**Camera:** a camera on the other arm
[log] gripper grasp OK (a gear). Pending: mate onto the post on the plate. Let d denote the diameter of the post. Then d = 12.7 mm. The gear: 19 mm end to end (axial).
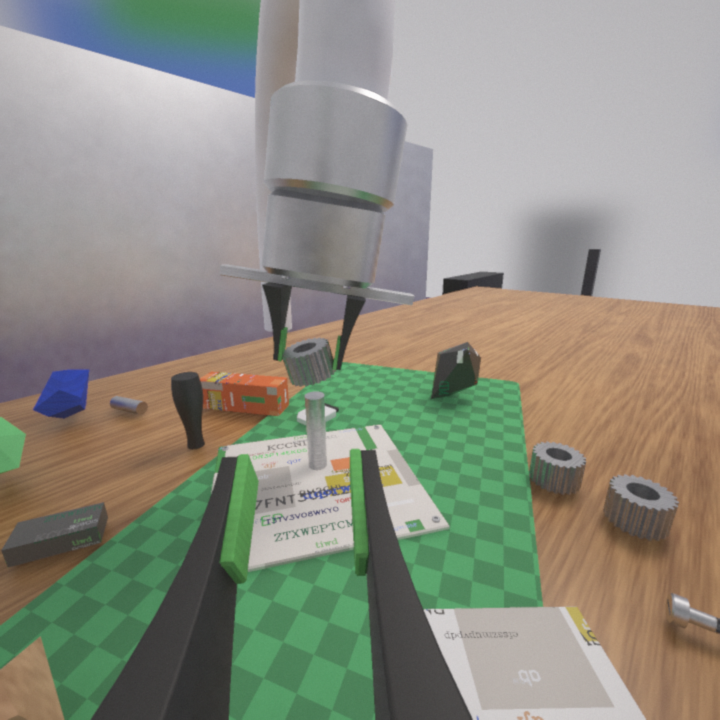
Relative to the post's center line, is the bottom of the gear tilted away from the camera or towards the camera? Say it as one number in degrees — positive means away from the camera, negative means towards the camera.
3

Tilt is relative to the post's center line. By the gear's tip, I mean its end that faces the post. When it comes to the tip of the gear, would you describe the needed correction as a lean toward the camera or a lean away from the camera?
Toward

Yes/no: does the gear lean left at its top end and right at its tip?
yes

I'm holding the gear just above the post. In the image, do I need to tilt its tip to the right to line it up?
No
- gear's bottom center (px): [313, 374]
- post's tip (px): [314, 395]
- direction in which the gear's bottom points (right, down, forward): [0.24, 0.89, 0.38]

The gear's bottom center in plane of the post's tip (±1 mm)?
no
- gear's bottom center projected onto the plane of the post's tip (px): [314, 395]
